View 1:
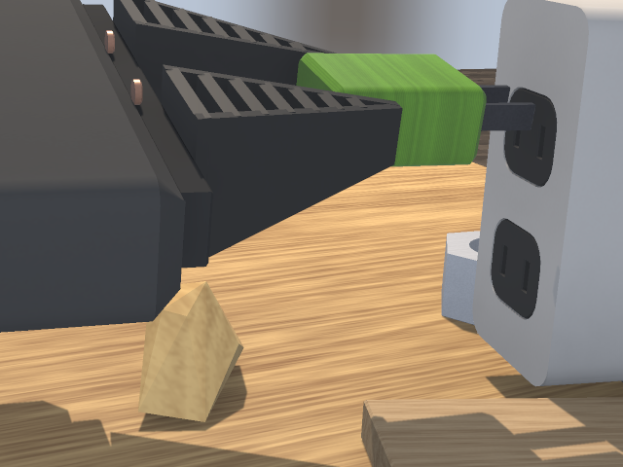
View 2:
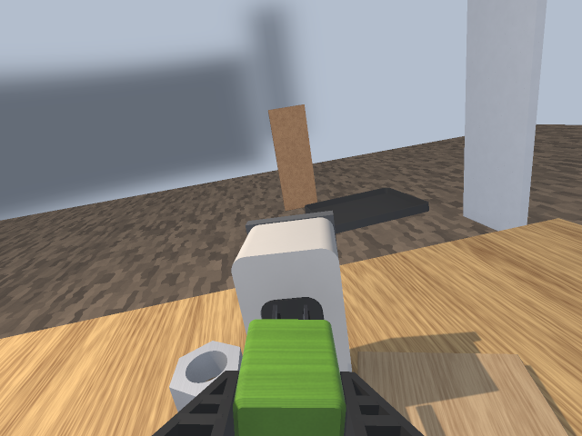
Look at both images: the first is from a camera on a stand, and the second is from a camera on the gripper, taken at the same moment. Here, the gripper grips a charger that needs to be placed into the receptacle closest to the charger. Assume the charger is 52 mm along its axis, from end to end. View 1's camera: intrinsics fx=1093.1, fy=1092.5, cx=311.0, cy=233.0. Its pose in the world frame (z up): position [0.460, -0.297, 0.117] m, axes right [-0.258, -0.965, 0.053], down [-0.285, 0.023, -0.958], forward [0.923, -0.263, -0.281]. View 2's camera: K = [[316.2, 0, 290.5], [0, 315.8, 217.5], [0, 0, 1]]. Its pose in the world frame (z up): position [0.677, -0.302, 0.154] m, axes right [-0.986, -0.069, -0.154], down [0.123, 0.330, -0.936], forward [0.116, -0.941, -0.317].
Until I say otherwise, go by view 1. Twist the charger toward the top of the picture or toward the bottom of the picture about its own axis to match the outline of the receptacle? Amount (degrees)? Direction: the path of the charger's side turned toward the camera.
up, 9°

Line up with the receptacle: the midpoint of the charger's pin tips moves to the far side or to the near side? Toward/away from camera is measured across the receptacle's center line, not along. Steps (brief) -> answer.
View 1: tip at (519, 107), receptacle at (528, 136)
View 2: tip at (290, 310), receptacle at (292, 319)
Let g be the gap along the axis, d the offset away from view 1's camera, and s the offset downward in view 1
s ≈ -6.9 mm
In view 1 it looks 2.2 mm out along the axis: 0.9 g + 0.45 d + 0.01 s = 2.2
In view 2 it looks -1.4 mm across the axis (right is positive): -0.91 d + 0.41 s = -1.4
Solving: g = 3.3 mm, d = -1.6 mm
Final answer: far side

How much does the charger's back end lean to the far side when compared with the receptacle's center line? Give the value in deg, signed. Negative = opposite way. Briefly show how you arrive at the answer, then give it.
If it were straight, the charger would be seen about 64° from end-on
It's seen about 60° from end-on
Its back end leans 64 - 60 = 4° to the near side, so its tip points to the far side
Final answer: -4

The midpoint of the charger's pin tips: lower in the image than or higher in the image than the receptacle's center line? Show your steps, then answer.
Tip at (519, 107), receptacle at (528, 136)
Gap along the axis ≈ 3.2 mm
Pushed straight in, it lands at (532, 107)
Its miss has a component of 28.9 px toward the top of the picture
Scale that way ≈ 4.18 px/mm
Offset = 28.9 / 4.18 = 6.9 mm
Final answer: higher

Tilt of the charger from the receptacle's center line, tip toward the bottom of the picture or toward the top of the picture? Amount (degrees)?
up, 1°

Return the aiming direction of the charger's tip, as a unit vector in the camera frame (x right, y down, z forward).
[0.95, -0.05, 0.32]

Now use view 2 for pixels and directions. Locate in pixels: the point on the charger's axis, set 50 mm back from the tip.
(289, 422)

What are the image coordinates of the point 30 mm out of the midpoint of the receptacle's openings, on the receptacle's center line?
(287, 374)

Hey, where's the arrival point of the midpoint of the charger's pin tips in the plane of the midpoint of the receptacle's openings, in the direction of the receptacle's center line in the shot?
(290, 306)
